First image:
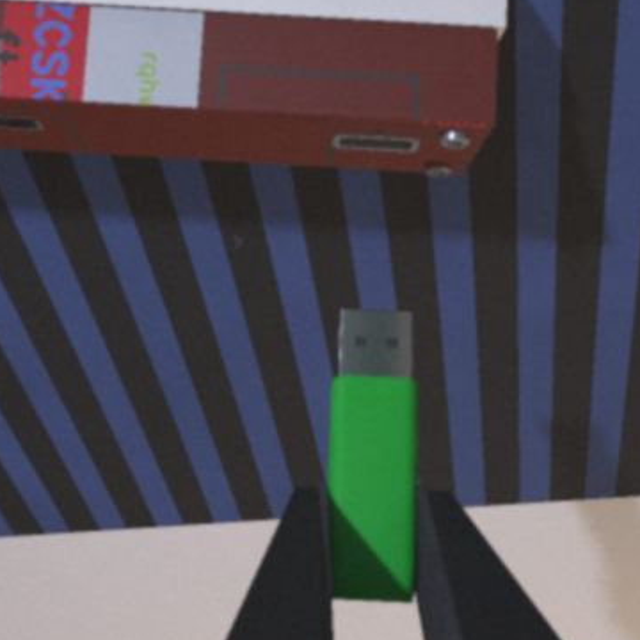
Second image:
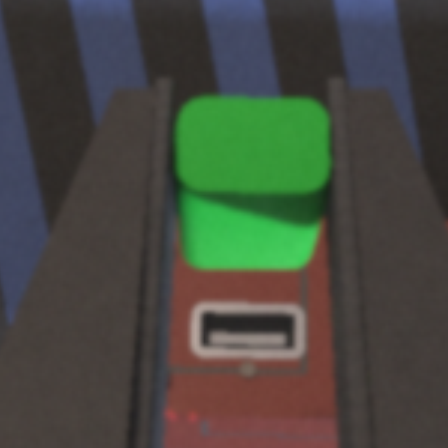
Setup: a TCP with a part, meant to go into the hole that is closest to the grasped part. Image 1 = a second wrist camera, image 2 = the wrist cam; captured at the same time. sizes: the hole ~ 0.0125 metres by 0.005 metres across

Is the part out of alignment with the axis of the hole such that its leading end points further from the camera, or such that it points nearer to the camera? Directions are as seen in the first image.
Further

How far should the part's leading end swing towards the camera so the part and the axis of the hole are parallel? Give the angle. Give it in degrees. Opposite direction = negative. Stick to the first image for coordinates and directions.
10

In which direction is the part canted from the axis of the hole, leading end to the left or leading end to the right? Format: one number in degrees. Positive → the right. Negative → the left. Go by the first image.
-1

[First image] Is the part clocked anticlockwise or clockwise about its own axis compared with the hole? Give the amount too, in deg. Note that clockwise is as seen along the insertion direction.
Anticlockwise, 1 degree

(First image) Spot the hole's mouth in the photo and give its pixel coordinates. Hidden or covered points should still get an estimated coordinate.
(375, 143)

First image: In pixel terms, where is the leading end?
(375, 313)

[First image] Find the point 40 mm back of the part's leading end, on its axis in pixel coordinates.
(370, 556)

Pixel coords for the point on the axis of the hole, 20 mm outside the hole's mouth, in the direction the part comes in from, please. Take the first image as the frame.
(370, 256)

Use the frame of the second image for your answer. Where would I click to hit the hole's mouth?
(248, 330)

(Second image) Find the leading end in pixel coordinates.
(244, 249)

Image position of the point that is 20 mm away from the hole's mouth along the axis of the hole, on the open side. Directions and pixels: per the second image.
(253, 278)

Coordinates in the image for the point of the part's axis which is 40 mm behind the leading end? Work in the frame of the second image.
(251, 163)

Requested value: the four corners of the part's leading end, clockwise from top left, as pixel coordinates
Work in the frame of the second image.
(192, 229), (297, 230), (297, 269), (191, 268)

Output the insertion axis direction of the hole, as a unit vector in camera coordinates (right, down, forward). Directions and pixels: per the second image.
[-0.03, 0.46, 0.89]

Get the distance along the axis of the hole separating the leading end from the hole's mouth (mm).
30 mm

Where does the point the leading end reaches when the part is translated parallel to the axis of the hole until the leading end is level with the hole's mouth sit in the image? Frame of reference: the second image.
(238, 331)

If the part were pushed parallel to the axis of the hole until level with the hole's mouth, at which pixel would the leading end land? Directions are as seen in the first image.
(383, 143)

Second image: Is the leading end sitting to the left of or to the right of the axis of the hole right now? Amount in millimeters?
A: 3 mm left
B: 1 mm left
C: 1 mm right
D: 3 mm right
B

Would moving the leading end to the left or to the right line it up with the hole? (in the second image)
Right
